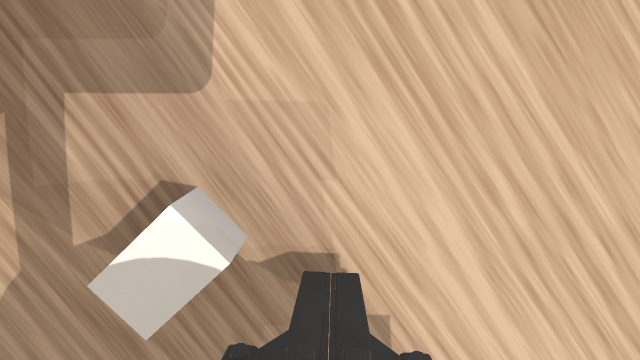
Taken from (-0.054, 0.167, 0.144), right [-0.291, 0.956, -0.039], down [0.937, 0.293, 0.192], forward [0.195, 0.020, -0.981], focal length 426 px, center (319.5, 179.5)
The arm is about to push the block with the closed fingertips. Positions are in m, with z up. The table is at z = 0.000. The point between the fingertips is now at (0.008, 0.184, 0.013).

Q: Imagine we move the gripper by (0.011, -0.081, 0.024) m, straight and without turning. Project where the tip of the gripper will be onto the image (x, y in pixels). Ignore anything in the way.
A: (37, 284)

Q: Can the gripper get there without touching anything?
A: No

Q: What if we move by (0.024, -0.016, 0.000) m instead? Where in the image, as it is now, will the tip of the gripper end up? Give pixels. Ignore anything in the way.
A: (264, 343)

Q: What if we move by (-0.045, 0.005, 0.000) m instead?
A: (388, 170)
